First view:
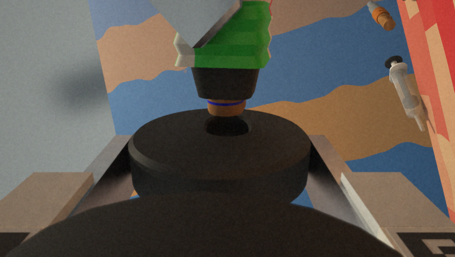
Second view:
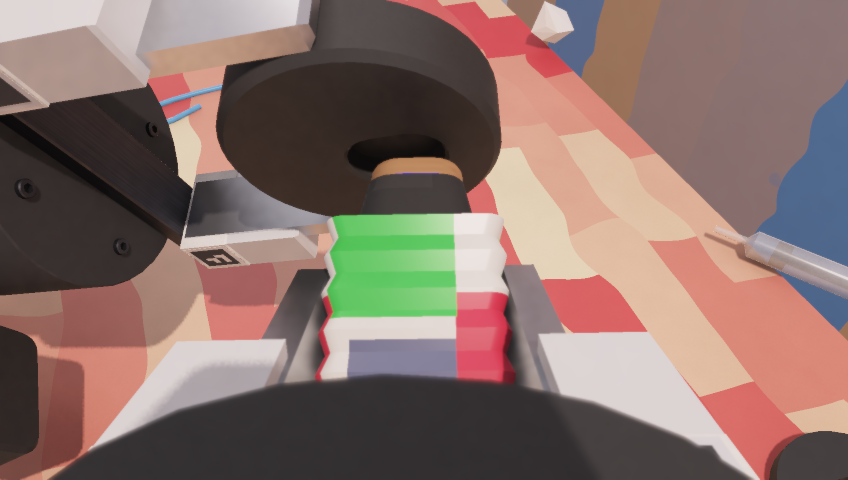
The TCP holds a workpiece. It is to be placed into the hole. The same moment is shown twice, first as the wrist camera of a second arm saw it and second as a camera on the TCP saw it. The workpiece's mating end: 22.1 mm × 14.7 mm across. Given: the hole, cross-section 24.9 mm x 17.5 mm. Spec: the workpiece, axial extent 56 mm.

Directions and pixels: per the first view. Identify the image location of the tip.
(227, 109)
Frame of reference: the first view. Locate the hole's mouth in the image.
(227, 124)
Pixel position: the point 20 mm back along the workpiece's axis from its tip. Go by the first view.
(227, 61)
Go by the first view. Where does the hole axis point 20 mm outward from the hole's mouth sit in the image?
(227, 77)
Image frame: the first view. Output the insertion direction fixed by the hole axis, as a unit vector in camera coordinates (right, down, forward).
[0.00, 0.94, 0.34]
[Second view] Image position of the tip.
(416, 174)
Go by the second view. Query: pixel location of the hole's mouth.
(396, 159)
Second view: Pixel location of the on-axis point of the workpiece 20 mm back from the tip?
(417, 247)
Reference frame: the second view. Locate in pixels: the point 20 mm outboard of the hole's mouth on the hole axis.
(395, 230)
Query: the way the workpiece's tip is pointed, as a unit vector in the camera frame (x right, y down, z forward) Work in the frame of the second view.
[-0.01, -0.89, 0.45]
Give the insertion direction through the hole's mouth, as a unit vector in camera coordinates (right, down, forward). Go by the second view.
[-0.01, -0.90, 0.44]
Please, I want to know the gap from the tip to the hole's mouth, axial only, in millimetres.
5.2
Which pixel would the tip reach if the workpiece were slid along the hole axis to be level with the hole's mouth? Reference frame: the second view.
(416, 156)
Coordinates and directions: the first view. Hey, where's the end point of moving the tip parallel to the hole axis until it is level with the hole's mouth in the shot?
(227, 120)
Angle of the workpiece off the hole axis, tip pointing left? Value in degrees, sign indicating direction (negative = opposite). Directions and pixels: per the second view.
0
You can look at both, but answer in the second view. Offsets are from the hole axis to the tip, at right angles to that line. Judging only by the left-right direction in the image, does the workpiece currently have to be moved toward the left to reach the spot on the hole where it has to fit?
Yes
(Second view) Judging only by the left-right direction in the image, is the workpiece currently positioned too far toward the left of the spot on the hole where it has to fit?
No
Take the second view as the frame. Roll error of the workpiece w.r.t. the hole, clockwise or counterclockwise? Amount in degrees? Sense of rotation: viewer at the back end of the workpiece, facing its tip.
12 deg clockwise
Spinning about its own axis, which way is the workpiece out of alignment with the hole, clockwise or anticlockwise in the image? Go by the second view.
It's out clockwise.
